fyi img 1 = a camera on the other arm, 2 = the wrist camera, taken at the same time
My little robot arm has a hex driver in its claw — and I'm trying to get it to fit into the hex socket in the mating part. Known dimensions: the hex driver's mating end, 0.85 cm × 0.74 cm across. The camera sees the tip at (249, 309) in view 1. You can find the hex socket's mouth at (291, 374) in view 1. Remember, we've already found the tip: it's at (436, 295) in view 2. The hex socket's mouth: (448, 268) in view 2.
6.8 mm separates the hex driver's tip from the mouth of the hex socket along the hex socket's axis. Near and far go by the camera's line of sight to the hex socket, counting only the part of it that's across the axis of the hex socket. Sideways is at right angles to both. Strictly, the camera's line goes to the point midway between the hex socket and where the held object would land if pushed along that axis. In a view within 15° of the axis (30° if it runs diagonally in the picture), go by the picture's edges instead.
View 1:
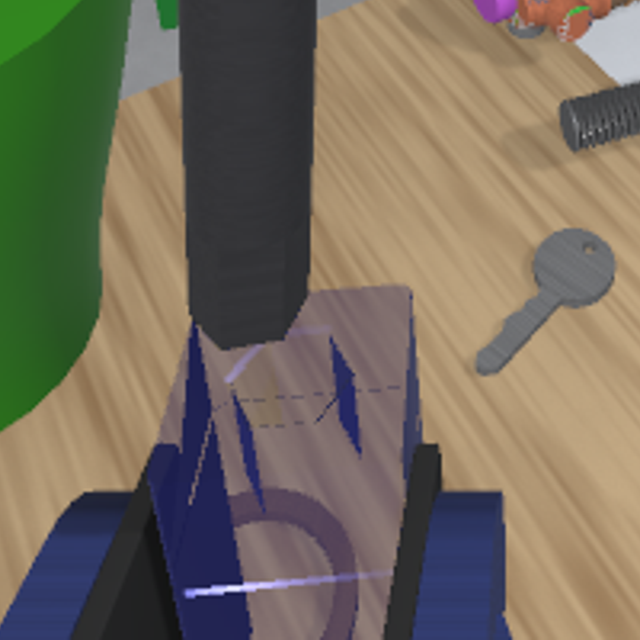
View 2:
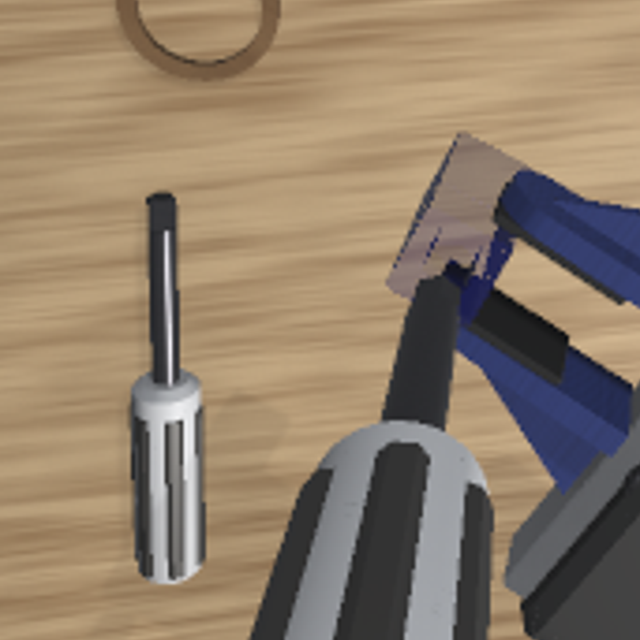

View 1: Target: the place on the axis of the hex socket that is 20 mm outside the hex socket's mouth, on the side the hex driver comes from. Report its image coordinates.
(262, 162)
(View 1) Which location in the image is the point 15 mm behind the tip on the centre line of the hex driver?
(249, 147)
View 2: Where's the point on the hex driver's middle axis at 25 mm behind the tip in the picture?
(425, 356)
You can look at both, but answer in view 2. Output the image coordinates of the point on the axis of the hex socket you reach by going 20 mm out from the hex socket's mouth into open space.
(431, 321)
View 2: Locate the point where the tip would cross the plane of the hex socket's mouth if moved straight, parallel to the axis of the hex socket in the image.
(442, 278)
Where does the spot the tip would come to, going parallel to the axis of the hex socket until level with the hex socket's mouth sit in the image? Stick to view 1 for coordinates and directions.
(260, 376)
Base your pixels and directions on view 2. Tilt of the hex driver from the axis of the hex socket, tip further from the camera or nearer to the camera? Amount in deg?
Further, 6°
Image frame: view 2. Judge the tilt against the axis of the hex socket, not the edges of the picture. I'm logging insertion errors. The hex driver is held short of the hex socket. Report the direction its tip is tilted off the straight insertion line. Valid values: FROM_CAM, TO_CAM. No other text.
FROM_CAM
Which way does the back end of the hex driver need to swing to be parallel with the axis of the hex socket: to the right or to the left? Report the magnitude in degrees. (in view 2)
Left, 3°
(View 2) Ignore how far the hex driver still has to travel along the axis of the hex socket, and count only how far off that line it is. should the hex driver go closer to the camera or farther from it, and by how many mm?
closer to the camera, 2 mm
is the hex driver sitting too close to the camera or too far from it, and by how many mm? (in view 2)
too far from the camera, 2 mm
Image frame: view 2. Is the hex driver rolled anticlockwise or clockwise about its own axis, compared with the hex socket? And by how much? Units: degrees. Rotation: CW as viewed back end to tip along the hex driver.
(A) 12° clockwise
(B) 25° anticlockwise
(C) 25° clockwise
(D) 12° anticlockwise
D
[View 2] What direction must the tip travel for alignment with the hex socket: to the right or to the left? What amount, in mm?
0 mm
